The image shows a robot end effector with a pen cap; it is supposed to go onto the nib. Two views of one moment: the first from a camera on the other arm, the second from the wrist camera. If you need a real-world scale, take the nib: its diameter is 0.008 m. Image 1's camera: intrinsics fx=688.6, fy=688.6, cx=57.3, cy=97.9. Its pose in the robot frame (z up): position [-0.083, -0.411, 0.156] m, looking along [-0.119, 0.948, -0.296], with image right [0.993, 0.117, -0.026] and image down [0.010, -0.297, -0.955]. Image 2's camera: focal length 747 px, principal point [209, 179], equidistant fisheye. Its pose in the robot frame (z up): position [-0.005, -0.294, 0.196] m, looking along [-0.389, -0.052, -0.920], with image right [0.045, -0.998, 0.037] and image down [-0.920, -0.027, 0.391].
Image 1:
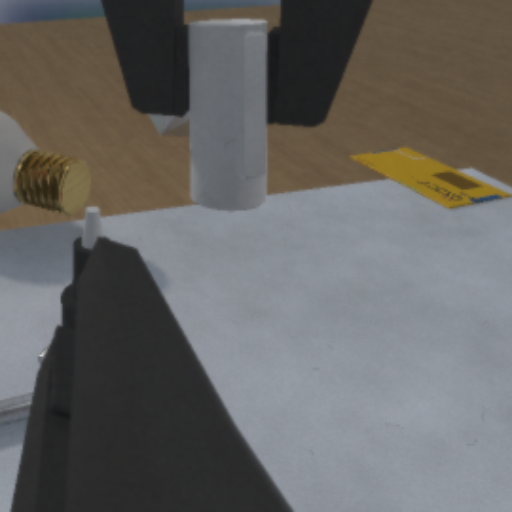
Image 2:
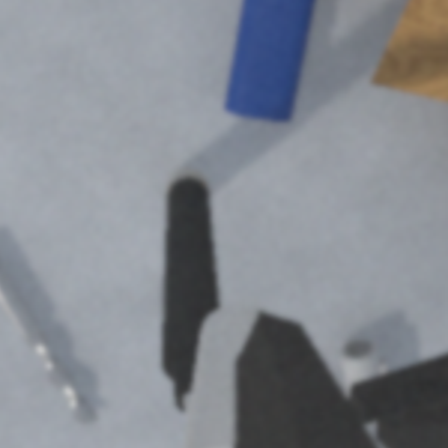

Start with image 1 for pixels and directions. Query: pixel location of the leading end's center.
[227, 199]

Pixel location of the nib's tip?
[92, 209]

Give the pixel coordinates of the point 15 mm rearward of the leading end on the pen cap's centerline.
[227, 109]

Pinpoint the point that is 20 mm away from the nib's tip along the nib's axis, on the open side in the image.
[91, 102]

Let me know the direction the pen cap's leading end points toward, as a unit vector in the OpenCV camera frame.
[0.05, 0.98, 0.18]

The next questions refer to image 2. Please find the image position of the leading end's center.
[242, 336]

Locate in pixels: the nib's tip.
[195, 426]

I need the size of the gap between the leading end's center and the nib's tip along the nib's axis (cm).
0.55 cm

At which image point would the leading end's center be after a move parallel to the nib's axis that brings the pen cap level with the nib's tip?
[239, 315]

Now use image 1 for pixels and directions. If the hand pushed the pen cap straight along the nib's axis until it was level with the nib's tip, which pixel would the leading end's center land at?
[226, 229]

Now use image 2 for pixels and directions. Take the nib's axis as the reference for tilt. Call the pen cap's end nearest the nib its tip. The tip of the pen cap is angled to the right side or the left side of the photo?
It is angled to the right side.

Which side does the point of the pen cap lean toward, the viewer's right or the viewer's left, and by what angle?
The viewer's right, 7°

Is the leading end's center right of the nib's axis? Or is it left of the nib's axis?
Right

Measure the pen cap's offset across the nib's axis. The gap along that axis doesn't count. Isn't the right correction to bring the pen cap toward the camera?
No
